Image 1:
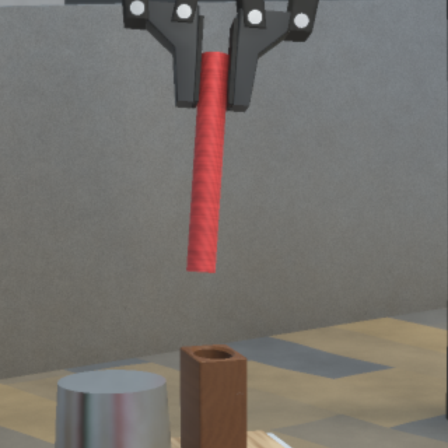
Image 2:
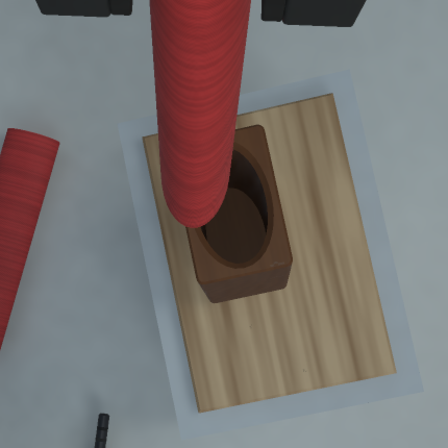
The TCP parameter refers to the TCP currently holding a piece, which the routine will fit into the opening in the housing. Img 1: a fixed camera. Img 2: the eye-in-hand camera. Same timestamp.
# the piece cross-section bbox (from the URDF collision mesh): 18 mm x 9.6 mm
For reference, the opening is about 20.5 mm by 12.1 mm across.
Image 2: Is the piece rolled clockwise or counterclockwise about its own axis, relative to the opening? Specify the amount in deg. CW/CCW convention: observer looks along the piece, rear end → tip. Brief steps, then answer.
Across its tip, its midline runs from (161, 165) to (229, 168)
Matched to the opening, that would run from (161, 173) to (229, 160)
So it's rolled about 14° clockwise
Answer: clockwise, 14°
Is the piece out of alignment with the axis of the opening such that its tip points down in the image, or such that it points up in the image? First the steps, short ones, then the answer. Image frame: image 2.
Tip at (195, 167)
30 mm back along its center line: (198, 48)
If it were straight, that would be at (173, 95)
The difference has a component of 47.7 px up in the image
At about 9.29 px/mm, that's 47.7 / 9.29 = 5.1 mm
Its rear end leans asin(5.1 / 30) = 10° that way, so its tip points down in the image
Answer: down
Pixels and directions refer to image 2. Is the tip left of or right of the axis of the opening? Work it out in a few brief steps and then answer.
Tip at (195, 167), opening at (230, 203)
Gap along the axis ≈ 27.4 mm
Pushed straight in, it lands at (207, 207)
Its miss has a component of 22.6 px left
Scale that way ≈ 5.87 px/mm
Offset = 22.6 / 5.87 = 3.9 mm
Answer: left
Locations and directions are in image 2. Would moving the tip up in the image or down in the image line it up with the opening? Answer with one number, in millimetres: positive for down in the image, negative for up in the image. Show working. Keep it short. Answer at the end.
Tip at (195, 167), opening at (230, 203)
Gap along the axis ≈ 27.4 mm
Pushed straight in, it lands at (207, 207)
Its miss has a component of 2.7 px down in the image
Scale that way ≈ 5.8 px/mm
Offset = 2.7 / 5.8 = 0.5 mm
Answer: -0.5
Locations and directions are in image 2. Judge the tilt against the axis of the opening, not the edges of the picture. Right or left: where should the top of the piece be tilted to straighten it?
left
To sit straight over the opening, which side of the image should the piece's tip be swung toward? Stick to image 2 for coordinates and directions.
Right
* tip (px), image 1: (200, 271)
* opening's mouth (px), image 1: (212, 352)
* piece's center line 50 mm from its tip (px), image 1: (210, 120)
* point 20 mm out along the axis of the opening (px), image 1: (212, 293)
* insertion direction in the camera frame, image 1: [0.00, 0.98, 0.22]
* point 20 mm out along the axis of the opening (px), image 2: (225, 175)
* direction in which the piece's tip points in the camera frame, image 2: [0.01, 0.25, 0.97]
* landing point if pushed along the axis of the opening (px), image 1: (201, 352)
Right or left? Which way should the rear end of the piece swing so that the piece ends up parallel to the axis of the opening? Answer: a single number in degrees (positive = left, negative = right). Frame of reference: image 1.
4
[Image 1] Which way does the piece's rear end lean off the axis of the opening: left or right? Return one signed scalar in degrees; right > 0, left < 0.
4
